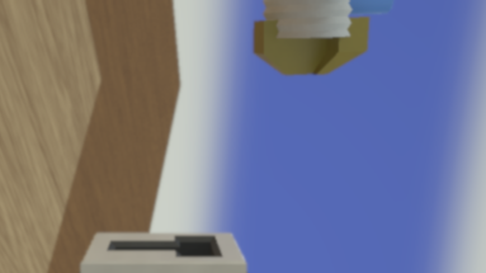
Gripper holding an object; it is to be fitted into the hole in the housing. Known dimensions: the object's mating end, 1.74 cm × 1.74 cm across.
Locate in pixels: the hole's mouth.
[163, 245]
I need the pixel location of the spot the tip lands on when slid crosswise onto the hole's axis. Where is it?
[163, 71]
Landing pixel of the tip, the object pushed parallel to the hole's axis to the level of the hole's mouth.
[294, 231]
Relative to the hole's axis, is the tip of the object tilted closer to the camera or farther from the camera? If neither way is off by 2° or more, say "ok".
Farther
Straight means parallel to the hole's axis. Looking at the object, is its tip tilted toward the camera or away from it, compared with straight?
away
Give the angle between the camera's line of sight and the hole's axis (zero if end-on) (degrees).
79°
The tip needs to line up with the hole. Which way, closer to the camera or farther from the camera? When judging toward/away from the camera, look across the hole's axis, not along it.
Closer
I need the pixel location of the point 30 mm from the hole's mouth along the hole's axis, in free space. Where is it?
[163, 70]
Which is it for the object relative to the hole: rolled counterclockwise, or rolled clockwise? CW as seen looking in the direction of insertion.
Counterclockwise
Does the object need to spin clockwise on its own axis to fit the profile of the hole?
Yes
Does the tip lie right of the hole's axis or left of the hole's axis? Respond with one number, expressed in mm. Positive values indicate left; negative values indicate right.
-24.6
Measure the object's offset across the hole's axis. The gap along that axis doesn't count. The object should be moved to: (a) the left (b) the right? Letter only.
a
